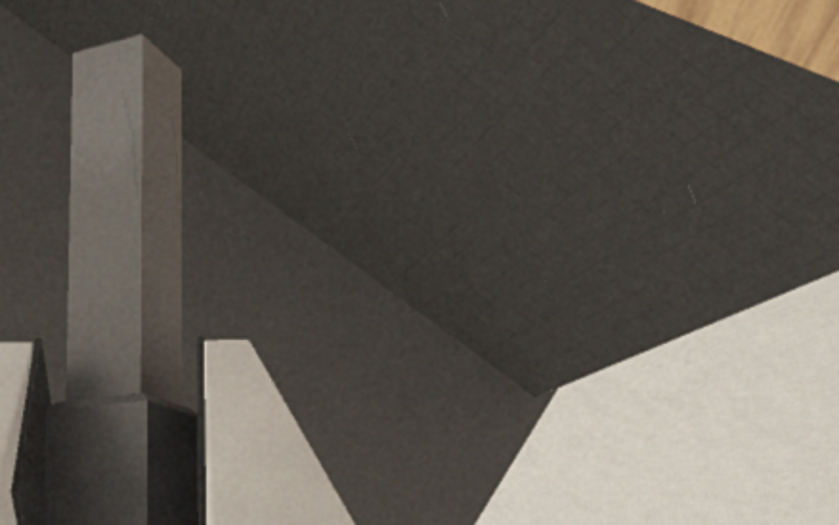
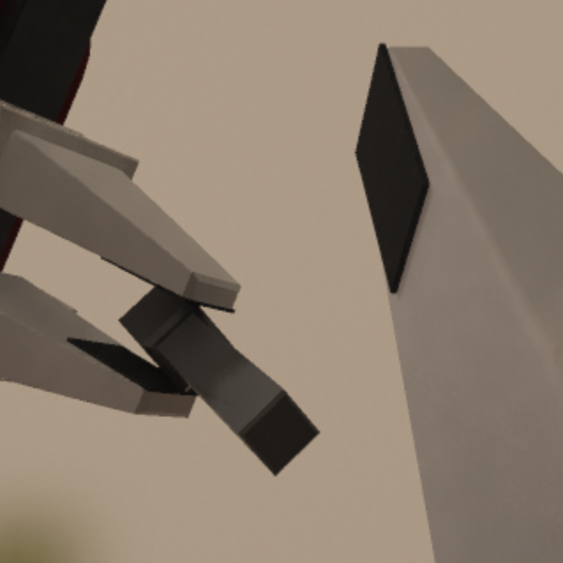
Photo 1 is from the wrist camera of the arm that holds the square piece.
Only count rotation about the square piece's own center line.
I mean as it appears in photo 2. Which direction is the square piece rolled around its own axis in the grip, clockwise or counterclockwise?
clockwise
